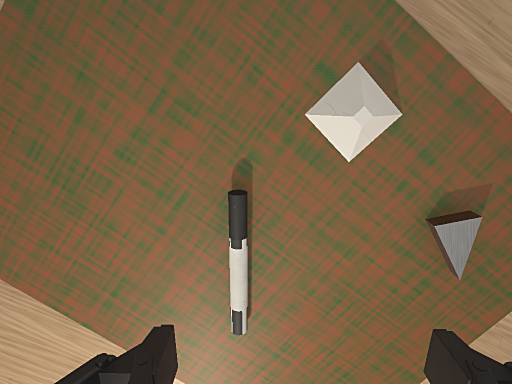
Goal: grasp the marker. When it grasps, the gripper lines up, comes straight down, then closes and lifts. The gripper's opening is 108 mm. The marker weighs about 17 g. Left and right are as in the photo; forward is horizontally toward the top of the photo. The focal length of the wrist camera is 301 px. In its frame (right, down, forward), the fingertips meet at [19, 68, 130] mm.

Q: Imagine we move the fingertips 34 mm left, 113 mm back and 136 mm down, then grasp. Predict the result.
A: It's held firmly, and lifts cleanly.

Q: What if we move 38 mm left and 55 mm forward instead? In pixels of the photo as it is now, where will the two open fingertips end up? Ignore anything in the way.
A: [64, 230] and [349, 232]

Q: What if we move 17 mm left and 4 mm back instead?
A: [139, 352] and [386, 356]

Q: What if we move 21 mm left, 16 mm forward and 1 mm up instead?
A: [121, 317] and [382, 321]
